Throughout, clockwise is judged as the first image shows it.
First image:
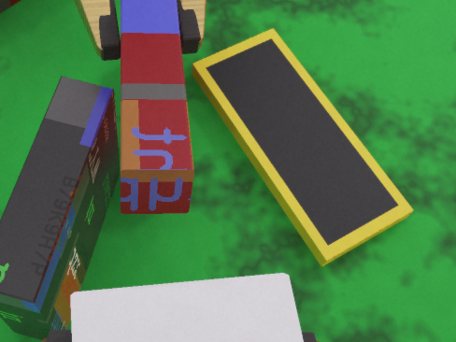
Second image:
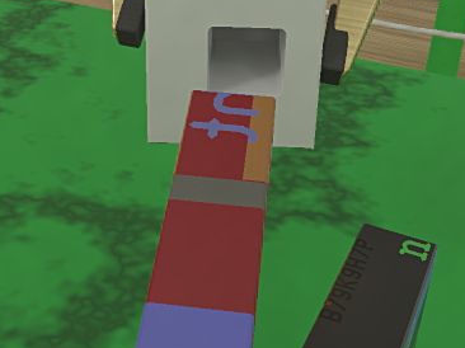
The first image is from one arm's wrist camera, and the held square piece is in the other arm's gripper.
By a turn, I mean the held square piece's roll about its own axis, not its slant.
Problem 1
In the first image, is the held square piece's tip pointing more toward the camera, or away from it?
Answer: toward
